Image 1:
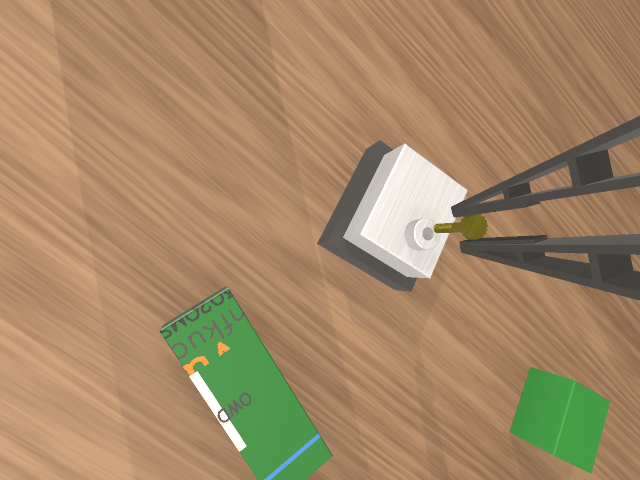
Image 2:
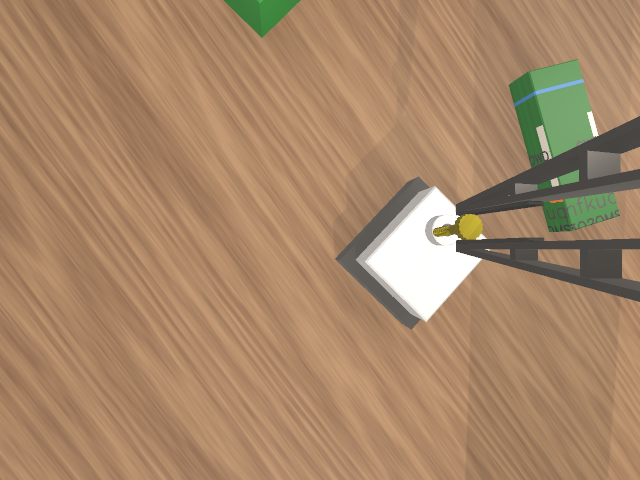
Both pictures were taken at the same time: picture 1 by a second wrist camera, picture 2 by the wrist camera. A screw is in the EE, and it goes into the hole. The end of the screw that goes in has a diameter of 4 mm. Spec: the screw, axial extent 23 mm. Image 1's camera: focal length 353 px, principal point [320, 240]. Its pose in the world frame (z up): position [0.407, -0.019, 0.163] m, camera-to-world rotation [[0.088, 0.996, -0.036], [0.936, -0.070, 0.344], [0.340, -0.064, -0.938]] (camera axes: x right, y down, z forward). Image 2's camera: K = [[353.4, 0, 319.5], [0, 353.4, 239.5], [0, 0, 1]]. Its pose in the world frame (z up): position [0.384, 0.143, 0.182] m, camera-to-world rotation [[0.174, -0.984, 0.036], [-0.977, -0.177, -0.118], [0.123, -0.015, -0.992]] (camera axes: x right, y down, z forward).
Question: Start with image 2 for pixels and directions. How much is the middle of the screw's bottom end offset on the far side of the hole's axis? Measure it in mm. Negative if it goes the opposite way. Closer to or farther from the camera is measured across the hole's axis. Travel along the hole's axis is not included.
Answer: -4.9
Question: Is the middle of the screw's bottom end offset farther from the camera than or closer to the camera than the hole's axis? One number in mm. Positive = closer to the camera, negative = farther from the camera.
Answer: 4.9
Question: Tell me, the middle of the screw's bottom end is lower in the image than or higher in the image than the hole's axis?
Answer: lower
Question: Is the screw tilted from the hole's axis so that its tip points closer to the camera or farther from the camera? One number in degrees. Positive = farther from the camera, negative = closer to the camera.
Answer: -4
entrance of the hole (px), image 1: [427, 233]
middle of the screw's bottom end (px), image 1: [437, 228]
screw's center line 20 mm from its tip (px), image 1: [470, 226]
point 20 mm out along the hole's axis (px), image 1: [462, 229]
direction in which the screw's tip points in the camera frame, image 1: [-0.29, 0.00, 0.96]
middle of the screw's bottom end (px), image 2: [437, 232]
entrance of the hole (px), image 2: [447, 229]
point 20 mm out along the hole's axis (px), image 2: [473, 227]
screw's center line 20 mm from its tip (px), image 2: [465, 227]
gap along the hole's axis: 0.4 mm
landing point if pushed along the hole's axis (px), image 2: [436, 232]
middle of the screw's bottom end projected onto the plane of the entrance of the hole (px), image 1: [436, 228]
